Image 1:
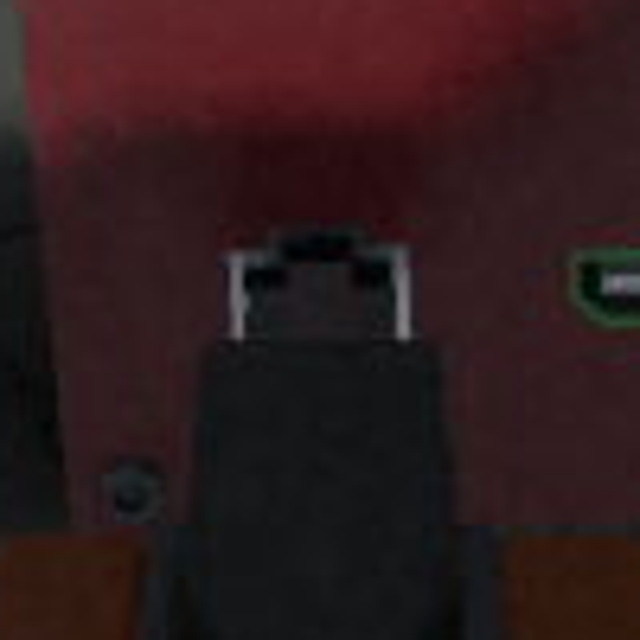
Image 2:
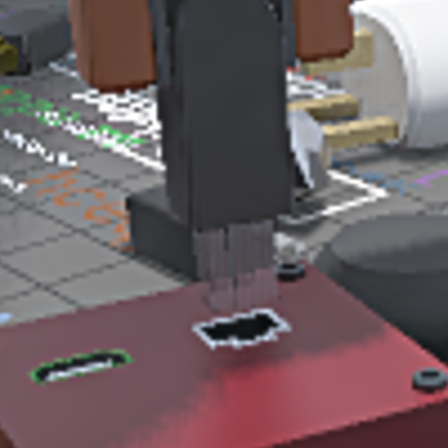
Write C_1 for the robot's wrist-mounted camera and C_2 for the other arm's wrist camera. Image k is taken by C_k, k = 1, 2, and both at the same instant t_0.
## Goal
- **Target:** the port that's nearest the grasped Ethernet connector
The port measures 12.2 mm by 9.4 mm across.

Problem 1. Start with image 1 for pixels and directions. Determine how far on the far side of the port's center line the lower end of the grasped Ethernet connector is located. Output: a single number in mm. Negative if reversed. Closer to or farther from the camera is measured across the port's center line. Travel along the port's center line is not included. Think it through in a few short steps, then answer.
Image 1: tip at (320, 323), port at (320, 302)
Image 2: tip at (240, 298), port at (240, 327)
Let g be the gap along the axis, d the offset away from image 1's camera, and s the offset to the right in image 1
s ≈ 0.0 mm
In image 1 it looks 1.7 mm out along the axis: 0.45 g + 0.89 d = 1.7
In image 2 it looks 4.9 mm out along the axis: 0.92 g + 0.38 d - 0.12 s = 4.9
Solving: g = 5.7 mm, d = -1.0 mm
Answer: -1.0

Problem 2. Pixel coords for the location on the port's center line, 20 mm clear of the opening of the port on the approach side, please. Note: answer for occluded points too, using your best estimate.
(319, 423)

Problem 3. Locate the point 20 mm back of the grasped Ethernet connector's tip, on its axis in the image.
(320, 452)

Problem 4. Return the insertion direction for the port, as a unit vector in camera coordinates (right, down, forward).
[0.01, -0.37, 0.93]

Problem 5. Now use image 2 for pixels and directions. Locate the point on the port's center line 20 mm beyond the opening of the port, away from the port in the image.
(230, 213)

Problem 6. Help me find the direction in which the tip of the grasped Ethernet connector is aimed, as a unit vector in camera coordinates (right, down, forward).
[0.03, 0.84, 0.54]

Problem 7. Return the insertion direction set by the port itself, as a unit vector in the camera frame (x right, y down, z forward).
[0.02, 0.84, 0.54]

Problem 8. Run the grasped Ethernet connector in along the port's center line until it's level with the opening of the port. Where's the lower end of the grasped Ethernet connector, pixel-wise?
(242, 329)

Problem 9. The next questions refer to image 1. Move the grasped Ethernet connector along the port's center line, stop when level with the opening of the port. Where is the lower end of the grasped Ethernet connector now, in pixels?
(320, 291)
